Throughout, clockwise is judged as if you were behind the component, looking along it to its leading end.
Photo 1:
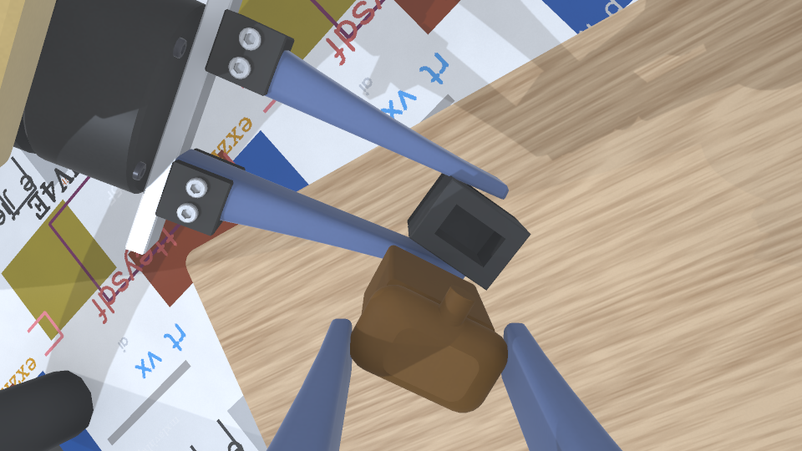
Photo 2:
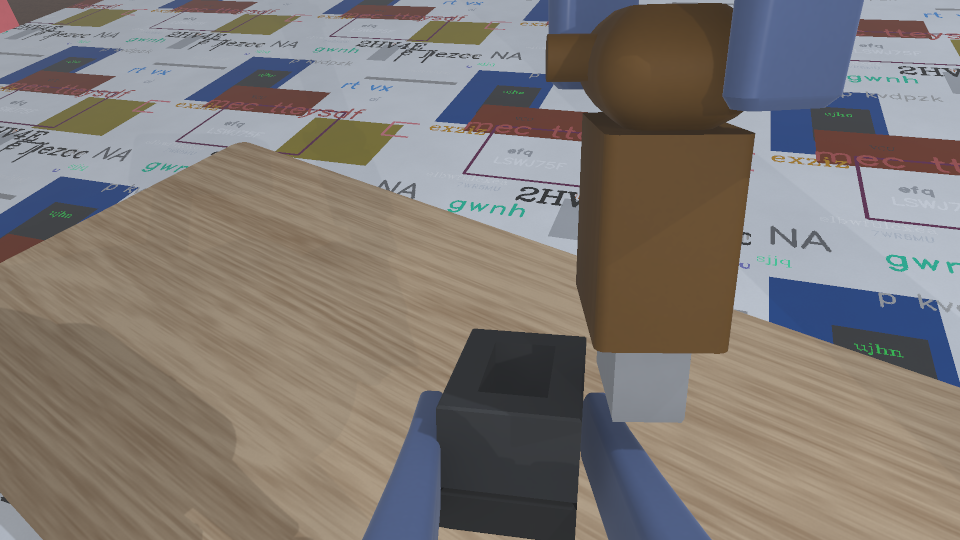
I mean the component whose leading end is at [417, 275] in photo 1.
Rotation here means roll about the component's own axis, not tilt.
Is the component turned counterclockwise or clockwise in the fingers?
Clockwise
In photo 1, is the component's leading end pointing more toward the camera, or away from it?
Away
